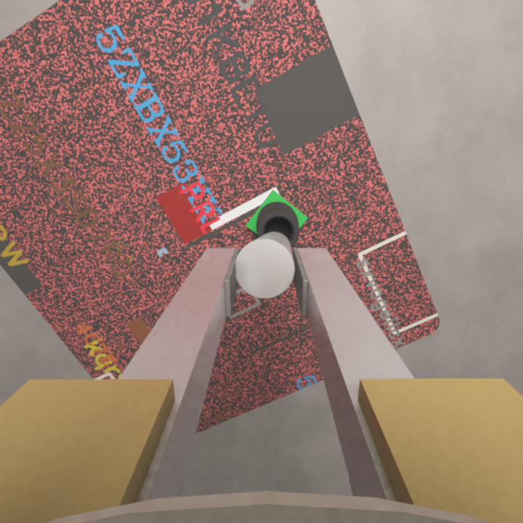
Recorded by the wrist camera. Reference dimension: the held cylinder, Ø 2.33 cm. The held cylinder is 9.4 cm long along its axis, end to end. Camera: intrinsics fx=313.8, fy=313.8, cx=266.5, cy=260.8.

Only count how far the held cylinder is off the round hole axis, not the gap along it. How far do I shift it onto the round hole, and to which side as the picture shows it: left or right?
4.9 mm to the right
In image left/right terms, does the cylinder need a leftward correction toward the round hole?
No
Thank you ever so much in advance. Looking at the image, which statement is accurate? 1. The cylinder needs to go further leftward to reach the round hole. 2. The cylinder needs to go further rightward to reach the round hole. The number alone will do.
2
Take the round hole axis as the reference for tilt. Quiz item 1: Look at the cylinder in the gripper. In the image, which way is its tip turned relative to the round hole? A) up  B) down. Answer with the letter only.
B
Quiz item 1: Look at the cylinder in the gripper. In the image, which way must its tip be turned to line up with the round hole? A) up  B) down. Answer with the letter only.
A
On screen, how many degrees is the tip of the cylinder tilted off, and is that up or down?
10°, down
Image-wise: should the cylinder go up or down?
Up
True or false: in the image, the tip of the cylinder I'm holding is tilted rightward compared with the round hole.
True
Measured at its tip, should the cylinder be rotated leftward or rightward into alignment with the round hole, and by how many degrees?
Leftward, 4°
